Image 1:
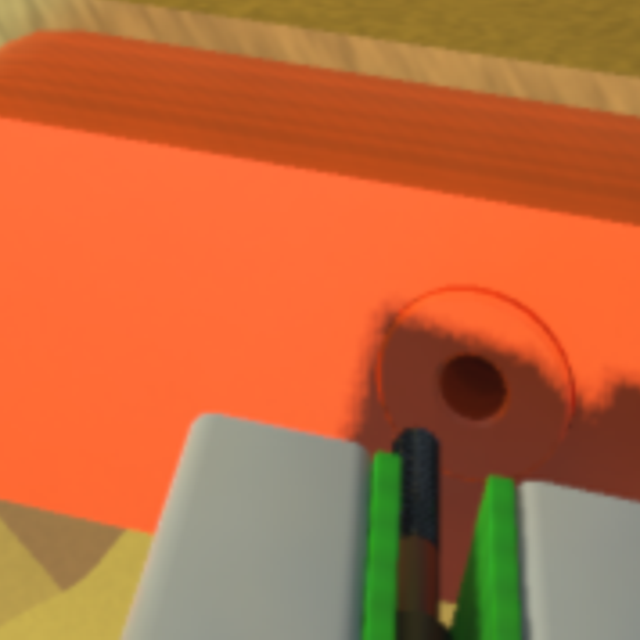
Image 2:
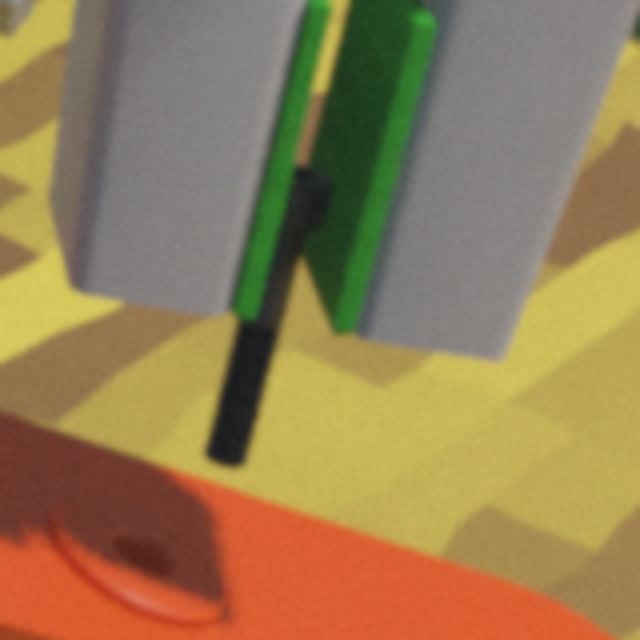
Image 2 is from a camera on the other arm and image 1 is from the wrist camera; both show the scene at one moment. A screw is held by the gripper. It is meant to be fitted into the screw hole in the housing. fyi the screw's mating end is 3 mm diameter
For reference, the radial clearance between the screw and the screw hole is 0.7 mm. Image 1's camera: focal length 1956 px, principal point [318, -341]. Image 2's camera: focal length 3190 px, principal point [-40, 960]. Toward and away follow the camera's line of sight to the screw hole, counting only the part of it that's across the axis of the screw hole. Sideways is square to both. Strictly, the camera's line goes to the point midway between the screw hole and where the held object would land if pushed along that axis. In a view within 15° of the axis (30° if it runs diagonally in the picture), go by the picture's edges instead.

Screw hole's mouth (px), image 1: [471, 390]
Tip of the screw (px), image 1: [416, 447]
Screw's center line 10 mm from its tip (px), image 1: [413, 565]
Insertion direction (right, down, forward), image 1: [0.30, -0.12, 0.95]
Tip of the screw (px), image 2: [224, 459]
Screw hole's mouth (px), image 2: [143, 552]
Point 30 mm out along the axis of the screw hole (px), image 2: [382, 150]
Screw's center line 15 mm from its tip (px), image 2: [282, 233]
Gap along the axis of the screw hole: 8.0 mm
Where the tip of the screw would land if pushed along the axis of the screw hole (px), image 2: [164, 560]
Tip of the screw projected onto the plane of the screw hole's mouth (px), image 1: [448, 383]
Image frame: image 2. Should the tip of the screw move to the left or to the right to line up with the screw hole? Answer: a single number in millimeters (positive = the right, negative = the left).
-1.4
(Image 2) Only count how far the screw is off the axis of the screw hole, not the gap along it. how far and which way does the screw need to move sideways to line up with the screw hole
1.4 mm left
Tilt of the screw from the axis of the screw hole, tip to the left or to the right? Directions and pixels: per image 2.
Right
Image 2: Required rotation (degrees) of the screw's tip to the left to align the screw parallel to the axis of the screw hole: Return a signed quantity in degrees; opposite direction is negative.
+15.5
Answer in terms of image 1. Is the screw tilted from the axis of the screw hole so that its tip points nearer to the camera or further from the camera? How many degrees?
Nearer, 1.4°
